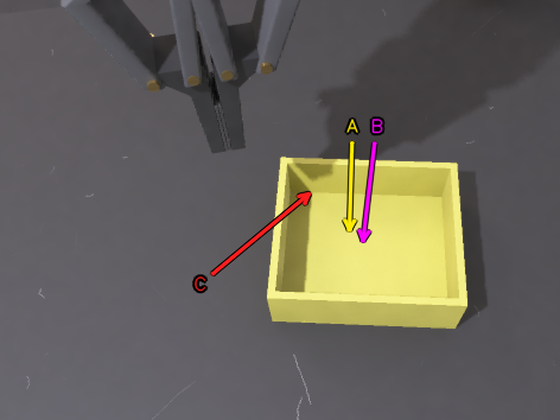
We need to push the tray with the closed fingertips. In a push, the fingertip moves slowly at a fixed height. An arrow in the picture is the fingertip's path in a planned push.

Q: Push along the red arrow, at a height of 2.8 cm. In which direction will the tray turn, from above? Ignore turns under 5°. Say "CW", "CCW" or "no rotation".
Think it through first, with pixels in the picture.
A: The push goes from (212, 273) to (309, 193).
In the picture, it goes mostly right.
The center of mass is at (365, 245). Projected to the push's height, it's at (367, 231).
The push's line passes above the center of mass.
Pushing right, above the center of mass, turns it clockwise.
Answer: CW
